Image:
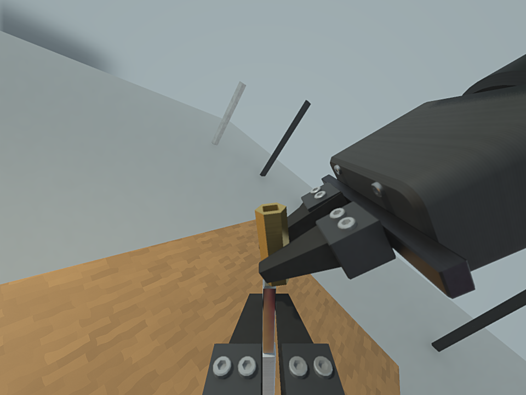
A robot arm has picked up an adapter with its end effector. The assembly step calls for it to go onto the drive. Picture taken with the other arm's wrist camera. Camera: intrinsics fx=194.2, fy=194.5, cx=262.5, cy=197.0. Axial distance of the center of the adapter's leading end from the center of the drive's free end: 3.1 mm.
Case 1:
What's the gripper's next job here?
Swing the adapter's back end 6° to the right, pivoting on its leading end. Roll it 3° clockwise, as seen from its back end. Shift the adapter 4 mm to the left. Then slide it straight on.
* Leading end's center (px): [277, 277]
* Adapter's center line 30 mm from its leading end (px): [271, 221]
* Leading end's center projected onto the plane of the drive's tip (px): [277, 282]
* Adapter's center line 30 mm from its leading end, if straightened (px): [279, 221]
